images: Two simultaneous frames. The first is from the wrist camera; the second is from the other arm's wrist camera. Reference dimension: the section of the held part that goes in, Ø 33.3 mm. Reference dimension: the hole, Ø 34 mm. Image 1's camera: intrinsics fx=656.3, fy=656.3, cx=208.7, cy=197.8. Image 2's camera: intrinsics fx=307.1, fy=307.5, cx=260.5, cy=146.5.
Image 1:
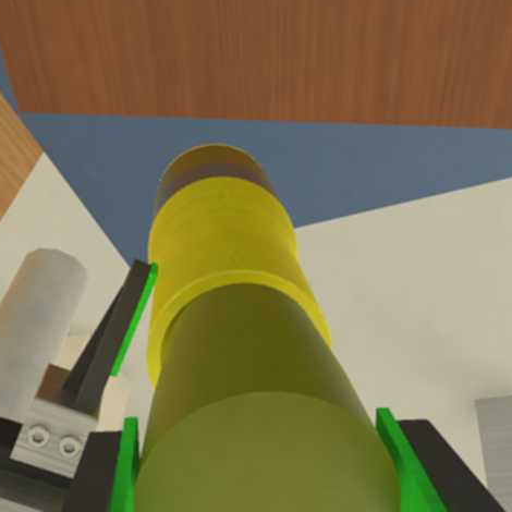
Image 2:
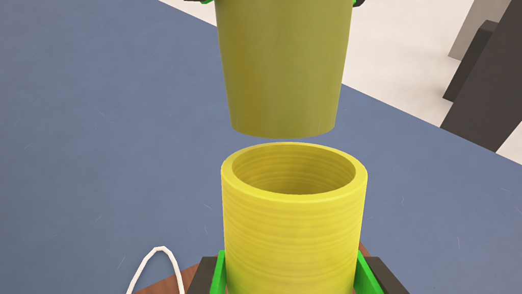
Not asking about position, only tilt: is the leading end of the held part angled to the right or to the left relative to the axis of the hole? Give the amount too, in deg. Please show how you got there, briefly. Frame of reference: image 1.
Leading end at (243, 352)
30 mm back along its center line: (257, 448)
If it were straight, that would be at (260, 449)
The difference has a component of 2.7 px to the left
At about 6.64 px/mm, that's 2.7 / 6.64 = 0.4 mm
Its tail end leans asin(0.4 / 30) = 1° that way, so its leading end points to the right
=> 1 deg right

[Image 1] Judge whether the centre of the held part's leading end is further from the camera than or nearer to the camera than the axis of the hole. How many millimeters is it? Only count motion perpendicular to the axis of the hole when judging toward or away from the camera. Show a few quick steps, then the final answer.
Image 1: leading end at (243, 352), hole at (239, 358)
Image 2: leading end at (282, 122), hole at (292, 164)
Let g be the gap along the axis, d the offset away from image 1's camera, and s the offset to the right in image 1
s ≈ 0.9 mm
In image 1 it looks -0.8 mm out along the axis: 0.49 g + 0.87 d - 0.01 s = -0.8
In image 2 it looks 11.9 mm out along the axis: 0.92 g - 0.31 d + 0.25 s = 11.9
Solving: g = 10.4 mm, d = -6.8 mm
=> 6.8 mm nearer
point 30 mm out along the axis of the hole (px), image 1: (253, 445)
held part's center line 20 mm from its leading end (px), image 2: (282, 49)
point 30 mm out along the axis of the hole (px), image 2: (297, 52)
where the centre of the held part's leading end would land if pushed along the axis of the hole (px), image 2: (281, 156)
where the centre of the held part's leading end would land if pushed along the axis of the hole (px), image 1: (239, 328)

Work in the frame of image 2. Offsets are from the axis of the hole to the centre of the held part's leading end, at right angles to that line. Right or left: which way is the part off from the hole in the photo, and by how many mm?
Left, 3.4 mm

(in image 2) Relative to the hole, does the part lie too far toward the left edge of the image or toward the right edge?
It lies too far toward the left edge.
